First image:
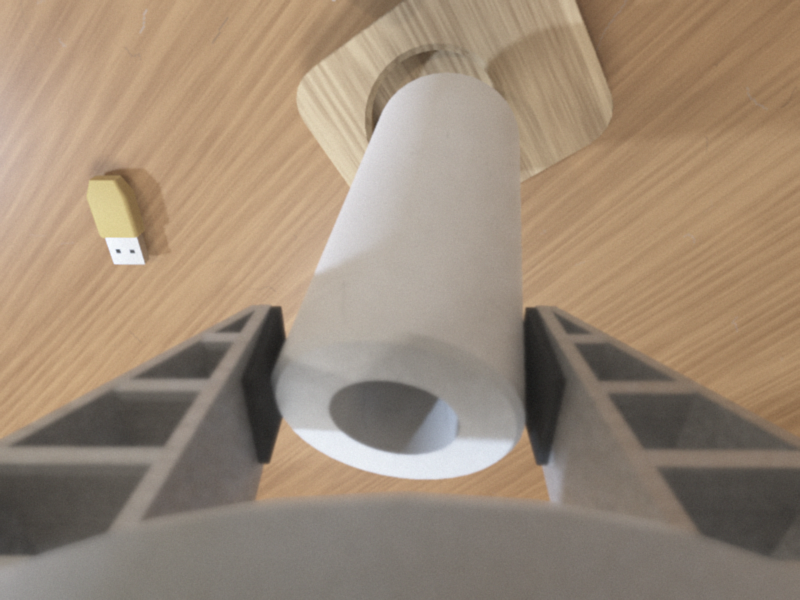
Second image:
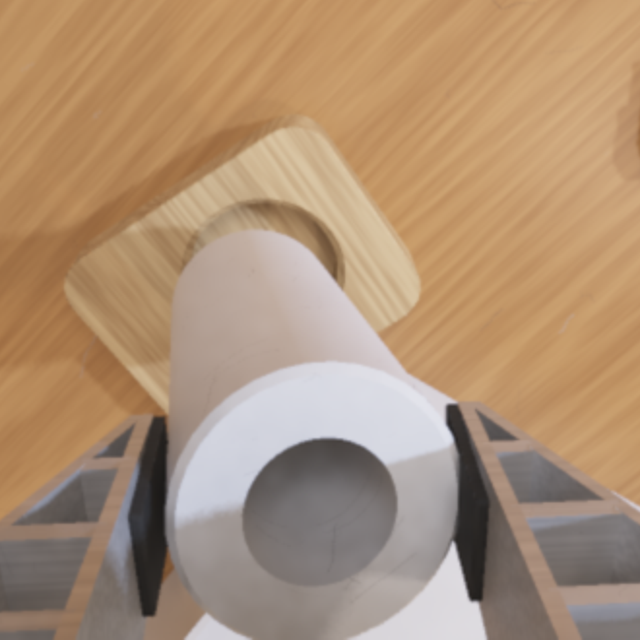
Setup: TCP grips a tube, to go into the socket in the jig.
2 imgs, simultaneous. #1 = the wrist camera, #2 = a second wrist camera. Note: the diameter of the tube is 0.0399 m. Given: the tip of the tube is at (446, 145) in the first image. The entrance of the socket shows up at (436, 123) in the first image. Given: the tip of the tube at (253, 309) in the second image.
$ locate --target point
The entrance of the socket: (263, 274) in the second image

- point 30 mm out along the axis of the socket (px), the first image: (442, 150)
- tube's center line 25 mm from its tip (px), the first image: (437, 194)
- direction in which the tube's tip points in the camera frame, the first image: [0.16, -0.69, 0.70]
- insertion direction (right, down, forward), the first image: [0.01, -0.54, 0.84]
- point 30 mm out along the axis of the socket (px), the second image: (259, 333)
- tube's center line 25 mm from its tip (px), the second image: (265, 343)
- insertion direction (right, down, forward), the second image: [-0.03, -0.33, 0.94]
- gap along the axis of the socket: 20.9 mm
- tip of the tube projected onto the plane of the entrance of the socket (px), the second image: (256, 270)
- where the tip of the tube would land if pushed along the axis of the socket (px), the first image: (441, 127)
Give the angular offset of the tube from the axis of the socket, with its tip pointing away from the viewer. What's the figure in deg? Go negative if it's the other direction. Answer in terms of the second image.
+13.0
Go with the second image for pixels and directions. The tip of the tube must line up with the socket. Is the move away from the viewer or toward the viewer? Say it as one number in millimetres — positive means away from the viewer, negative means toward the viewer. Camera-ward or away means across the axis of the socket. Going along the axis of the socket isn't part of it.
+1.1
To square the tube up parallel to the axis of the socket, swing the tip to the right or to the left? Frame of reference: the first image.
left
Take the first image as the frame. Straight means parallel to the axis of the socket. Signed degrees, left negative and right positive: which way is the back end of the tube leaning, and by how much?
-8.7°
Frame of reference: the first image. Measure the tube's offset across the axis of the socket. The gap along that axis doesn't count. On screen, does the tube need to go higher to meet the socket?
Yes
